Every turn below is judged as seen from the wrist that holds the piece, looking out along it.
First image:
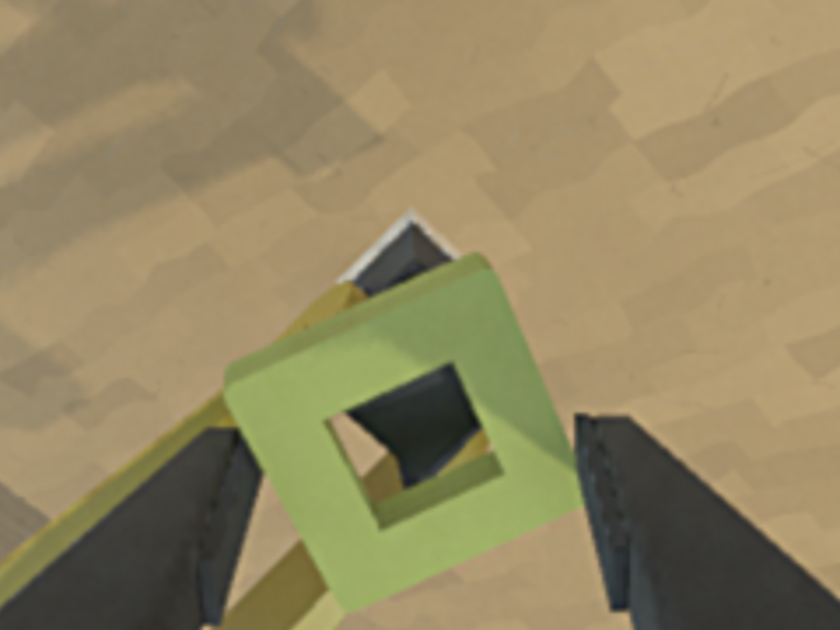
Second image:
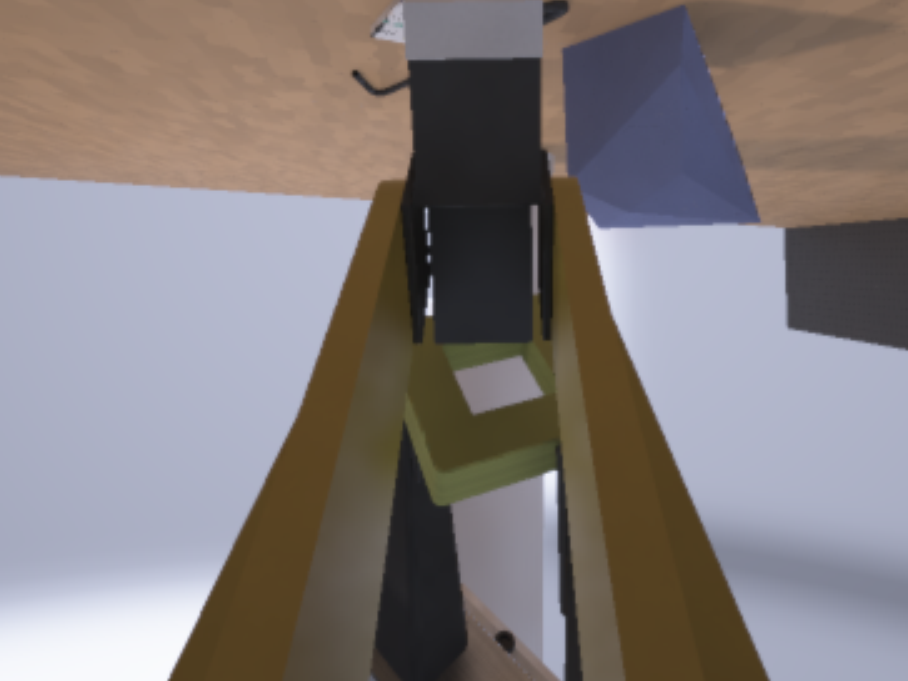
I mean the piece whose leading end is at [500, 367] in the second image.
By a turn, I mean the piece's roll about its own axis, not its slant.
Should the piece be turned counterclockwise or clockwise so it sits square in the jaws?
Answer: Clockwise
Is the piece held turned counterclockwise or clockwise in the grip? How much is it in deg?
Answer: 21.3 degrees counterclockwise
